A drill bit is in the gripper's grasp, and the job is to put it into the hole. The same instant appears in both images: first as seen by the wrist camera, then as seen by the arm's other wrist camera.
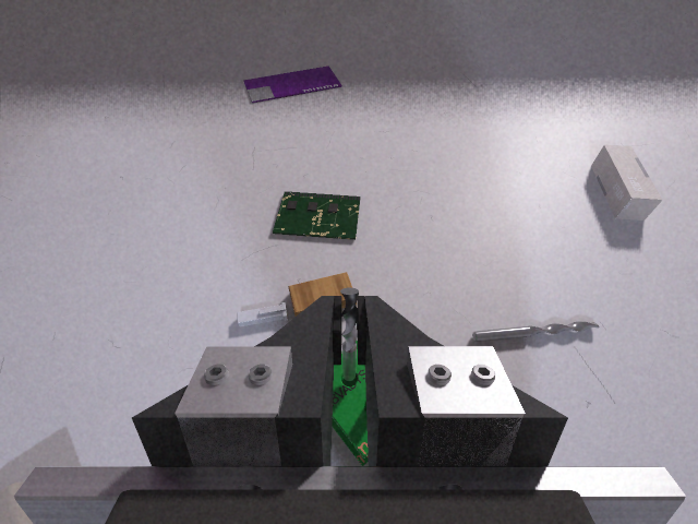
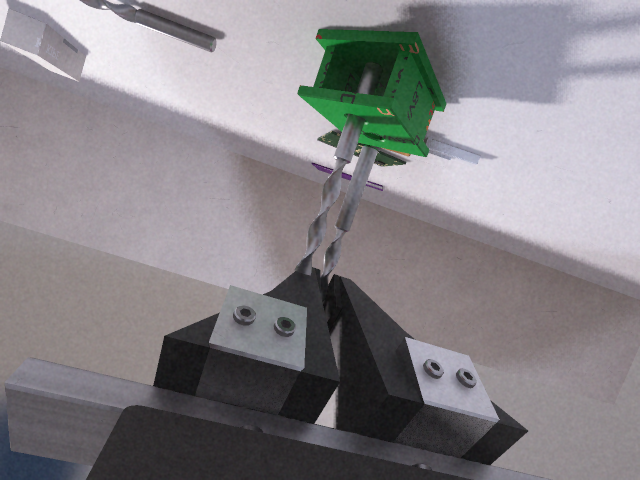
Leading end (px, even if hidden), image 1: (349, 375)
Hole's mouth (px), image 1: (349, 378)
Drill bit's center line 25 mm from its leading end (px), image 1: (349, 350)
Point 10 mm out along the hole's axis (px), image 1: (349, 369)
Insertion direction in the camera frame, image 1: [0.00, 0.61, 0.79]
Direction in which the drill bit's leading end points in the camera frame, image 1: [0.00, 0.61, 0.79]
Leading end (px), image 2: (370, 147)
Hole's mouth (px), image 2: (374, 137)
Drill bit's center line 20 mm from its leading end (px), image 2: (350, 203)
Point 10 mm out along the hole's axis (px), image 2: (364, 165)
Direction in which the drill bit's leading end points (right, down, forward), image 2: [0.33, -0.94, -0.08]
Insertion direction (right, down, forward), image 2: [0.33, -0.94, -0.08]
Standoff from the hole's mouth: 4 mm
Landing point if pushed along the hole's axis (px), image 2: (374, 137)
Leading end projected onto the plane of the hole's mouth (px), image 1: (349, 378)
